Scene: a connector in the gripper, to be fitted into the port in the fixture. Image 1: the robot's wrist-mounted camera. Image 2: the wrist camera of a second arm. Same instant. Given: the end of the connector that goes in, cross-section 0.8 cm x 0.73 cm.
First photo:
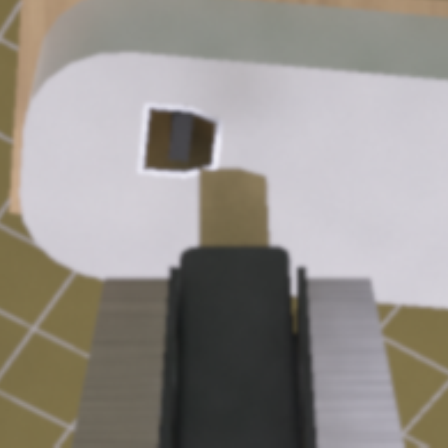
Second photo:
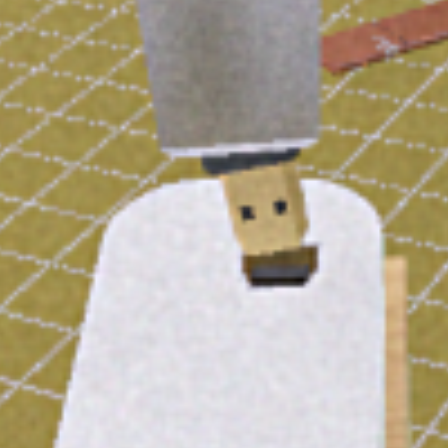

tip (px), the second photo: [272, 232]
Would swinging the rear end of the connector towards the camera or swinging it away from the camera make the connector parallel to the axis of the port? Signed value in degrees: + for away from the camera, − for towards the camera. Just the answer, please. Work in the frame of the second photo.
+1
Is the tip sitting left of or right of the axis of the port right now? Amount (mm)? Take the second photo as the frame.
left, 0.5 mm
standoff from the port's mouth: 8.8 mm
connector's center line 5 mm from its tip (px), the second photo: [263, 195]
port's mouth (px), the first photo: [180, 141]
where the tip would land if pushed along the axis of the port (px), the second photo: [277, 298]
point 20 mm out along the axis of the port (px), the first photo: [174, 257]
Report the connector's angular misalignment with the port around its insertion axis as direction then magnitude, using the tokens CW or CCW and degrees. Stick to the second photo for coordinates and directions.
CCW 6
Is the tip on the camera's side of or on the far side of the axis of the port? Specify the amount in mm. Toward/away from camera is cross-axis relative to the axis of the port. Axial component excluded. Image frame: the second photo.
camera's side, 6.0 mm
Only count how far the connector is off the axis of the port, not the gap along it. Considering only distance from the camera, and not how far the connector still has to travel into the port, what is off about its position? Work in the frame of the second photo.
It is too close to the camera
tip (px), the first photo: [232, 193]
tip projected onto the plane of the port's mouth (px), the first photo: [233, 145]
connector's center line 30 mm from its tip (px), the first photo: [237, 425]
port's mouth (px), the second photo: [279, 265]
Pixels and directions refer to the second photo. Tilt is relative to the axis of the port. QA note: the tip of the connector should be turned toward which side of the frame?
Left
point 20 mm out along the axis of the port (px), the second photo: [268, 114]
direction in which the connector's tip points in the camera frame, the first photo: [-0.02, -0.53, 0.85]
